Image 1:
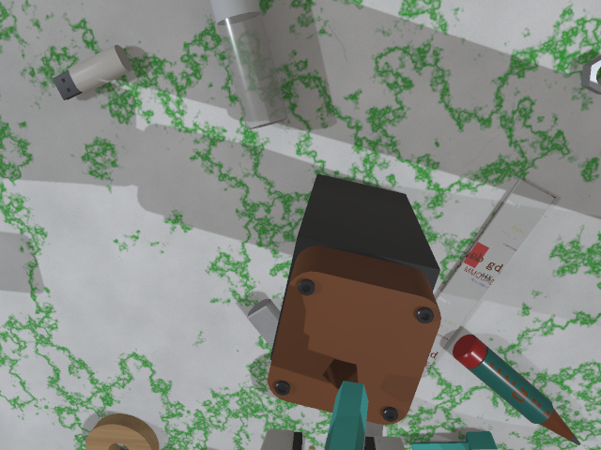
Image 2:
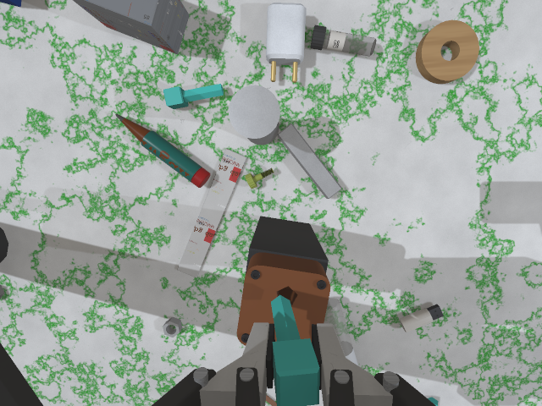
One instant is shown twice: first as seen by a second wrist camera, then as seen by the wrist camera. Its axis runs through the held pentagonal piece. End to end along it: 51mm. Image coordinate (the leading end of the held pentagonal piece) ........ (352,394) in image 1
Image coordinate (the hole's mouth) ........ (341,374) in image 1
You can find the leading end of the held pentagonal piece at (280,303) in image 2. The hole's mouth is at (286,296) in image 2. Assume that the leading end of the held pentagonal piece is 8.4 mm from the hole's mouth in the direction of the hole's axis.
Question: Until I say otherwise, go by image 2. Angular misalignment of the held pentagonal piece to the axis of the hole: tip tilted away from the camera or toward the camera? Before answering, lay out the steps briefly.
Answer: If it were straight, the held pentagonal piece would be seen about 29° from end-on
It's seen about 33° from end-on
Its rear end leans 33 - 29 = 4° away from the camera, so its tip points toward the camera
Answer: Toward
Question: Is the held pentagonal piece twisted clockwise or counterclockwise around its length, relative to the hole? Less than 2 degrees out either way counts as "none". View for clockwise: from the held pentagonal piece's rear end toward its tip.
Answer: Counterclockwise
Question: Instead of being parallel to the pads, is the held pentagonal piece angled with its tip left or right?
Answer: Left
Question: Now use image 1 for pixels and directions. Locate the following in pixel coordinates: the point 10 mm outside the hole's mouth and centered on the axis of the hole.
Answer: (341,395)
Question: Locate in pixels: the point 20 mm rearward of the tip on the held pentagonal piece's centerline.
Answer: (344,441)
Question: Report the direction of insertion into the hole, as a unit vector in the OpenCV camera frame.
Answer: [0.10, -0.32, 0.94]
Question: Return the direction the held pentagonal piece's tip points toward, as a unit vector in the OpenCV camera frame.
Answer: [0.21, -0.27, 0.94]
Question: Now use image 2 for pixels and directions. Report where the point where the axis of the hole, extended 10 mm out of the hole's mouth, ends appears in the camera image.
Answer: (287,306)
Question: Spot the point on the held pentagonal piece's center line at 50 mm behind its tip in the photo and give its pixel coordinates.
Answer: (298,388)
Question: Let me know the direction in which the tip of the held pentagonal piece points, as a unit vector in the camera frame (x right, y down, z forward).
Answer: [-0.10, -0.19, 0.98]
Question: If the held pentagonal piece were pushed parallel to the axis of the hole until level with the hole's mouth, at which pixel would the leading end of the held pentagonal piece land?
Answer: (280,296)
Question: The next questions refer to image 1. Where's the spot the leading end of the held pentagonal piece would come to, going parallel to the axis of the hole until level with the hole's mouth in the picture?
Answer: (352,376)
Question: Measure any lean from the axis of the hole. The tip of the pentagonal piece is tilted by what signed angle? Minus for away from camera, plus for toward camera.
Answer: -3°
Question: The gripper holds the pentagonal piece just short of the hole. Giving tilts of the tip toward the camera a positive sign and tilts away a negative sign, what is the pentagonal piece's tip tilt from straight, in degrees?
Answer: -3°
